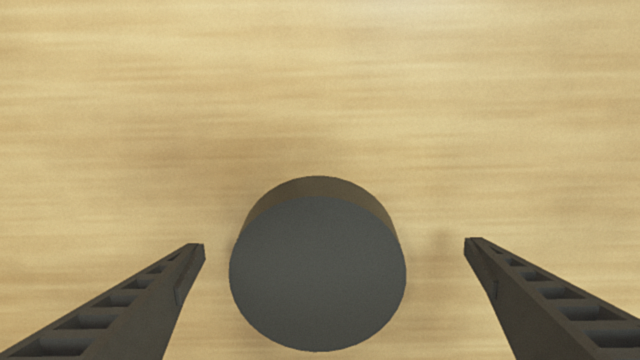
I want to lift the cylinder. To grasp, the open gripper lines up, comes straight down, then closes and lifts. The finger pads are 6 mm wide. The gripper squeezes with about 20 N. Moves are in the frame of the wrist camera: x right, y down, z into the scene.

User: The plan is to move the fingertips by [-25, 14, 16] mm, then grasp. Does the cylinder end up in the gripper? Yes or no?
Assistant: No
